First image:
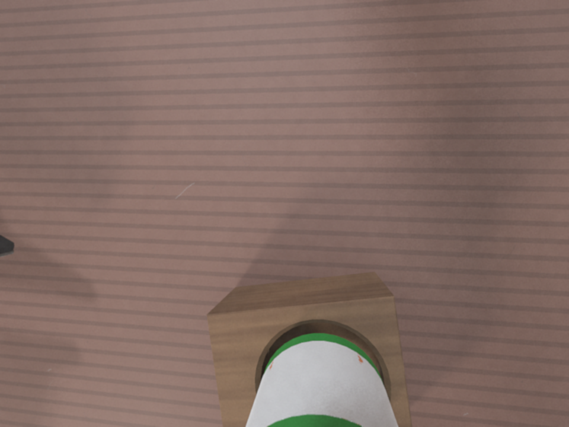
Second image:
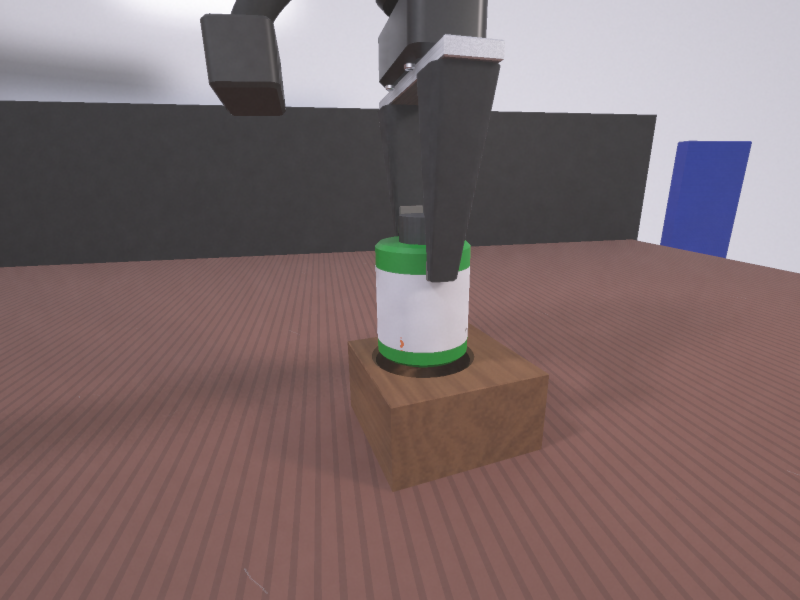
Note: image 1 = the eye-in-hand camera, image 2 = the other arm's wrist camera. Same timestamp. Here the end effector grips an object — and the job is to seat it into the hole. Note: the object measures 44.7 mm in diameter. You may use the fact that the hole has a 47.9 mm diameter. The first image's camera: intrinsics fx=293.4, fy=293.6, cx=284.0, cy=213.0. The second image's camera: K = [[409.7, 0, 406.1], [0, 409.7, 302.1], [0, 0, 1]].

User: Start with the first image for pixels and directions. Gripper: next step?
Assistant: It's lined up and straight, so push it straight in.
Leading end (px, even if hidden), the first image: [321, 389]
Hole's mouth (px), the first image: [321, 386]
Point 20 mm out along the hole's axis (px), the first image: [321, 425]
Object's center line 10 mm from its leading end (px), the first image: [321, 408]
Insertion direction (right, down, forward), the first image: [0.12, -0.03, 0.99]
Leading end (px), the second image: [422, 349]
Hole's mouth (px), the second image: [422, 353]
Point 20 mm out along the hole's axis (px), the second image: [422, 316]
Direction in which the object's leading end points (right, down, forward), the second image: [0.01, 0.95, 0.30]
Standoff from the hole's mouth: 2.4 mm
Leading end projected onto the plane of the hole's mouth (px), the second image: [422, 353]
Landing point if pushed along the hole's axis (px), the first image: [321, 385]
